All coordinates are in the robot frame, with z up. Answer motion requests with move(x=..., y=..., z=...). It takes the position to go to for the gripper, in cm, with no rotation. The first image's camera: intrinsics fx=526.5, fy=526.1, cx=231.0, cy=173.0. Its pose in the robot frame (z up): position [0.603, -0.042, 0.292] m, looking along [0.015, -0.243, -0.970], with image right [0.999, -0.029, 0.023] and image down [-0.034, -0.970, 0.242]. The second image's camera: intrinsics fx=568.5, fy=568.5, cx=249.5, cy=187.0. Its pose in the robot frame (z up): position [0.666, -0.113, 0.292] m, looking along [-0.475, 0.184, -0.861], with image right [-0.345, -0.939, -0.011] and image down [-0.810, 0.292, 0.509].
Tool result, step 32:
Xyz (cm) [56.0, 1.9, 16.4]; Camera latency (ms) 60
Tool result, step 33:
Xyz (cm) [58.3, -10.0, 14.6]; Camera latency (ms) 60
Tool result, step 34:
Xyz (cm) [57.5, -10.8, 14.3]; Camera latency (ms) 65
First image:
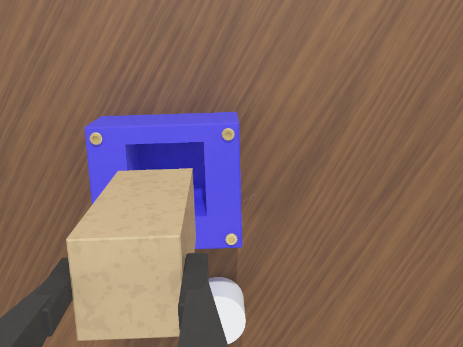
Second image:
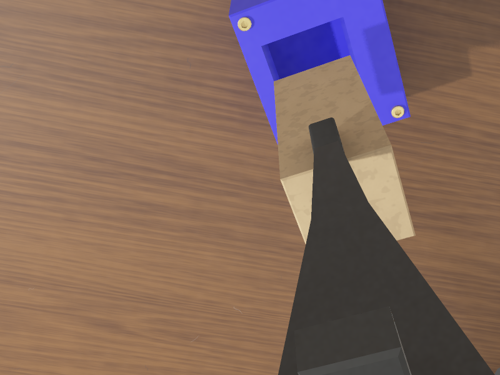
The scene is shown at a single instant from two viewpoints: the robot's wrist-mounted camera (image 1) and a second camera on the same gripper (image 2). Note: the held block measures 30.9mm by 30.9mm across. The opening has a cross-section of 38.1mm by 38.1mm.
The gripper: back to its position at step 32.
move(x=56.0, y=1.9, z=16.4)
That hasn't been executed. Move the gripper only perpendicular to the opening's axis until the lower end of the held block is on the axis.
move(x=57.5, y=-10.8, z=14.3)
